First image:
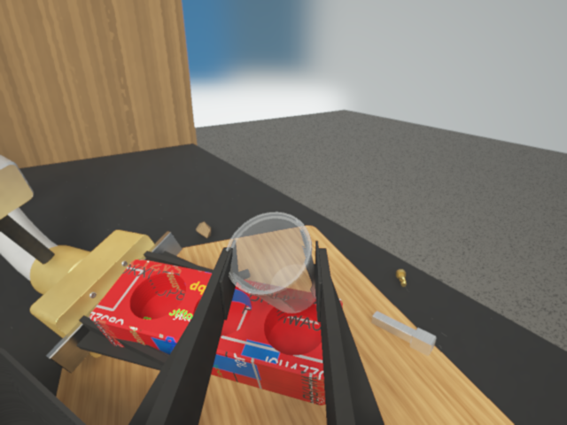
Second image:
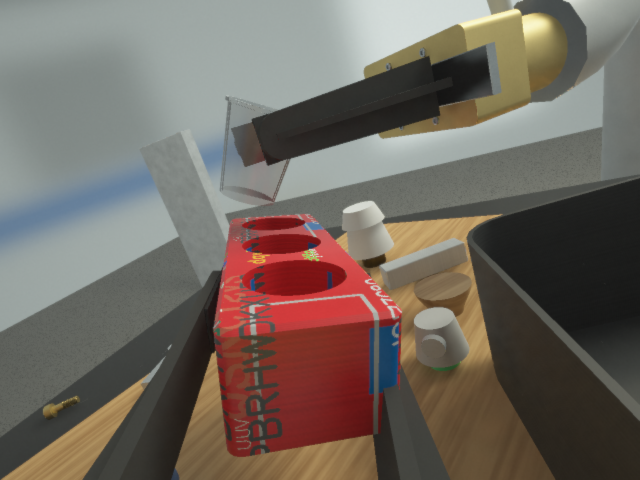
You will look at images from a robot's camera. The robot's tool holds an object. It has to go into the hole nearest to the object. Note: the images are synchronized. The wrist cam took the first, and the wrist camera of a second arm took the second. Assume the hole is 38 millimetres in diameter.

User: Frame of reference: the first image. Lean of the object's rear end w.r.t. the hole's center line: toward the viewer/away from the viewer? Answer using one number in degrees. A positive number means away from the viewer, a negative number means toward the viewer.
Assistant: -13

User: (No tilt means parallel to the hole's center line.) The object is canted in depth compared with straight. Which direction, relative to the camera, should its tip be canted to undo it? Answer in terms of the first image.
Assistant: Toward the camera

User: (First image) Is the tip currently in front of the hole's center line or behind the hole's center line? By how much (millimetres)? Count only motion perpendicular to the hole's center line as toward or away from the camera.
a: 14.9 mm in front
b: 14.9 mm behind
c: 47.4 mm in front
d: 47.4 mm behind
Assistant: b

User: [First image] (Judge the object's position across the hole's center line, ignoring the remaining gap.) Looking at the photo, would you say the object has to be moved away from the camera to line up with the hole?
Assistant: No

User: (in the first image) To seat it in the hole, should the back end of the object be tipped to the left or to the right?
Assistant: right

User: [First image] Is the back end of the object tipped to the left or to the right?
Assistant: left
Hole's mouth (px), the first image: [295, 325]
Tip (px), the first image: [293, 287]
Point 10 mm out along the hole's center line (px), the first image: [294, 316]
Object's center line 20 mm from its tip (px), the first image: [284, 274]
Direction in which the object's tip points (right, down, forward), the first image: [0.29, 0.52, 0.80]
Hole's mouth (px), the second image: [274, 223]
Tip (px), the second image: [247, 196]
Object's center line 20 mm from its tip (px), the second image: [255, 162]
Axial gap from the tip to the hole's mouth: 17.6 mm
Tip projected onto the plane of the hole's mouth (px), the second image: [249, 226]
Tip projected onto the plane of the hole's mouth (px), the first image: [295, 304]

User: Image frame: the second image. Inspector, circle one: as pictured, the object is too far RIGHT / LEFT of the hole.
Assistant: Left

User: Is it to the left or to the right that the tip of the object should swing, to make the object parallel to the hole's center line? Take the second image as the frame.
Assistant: Right

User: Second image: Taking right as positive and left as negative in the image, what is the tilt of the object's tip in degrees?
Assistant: -17°
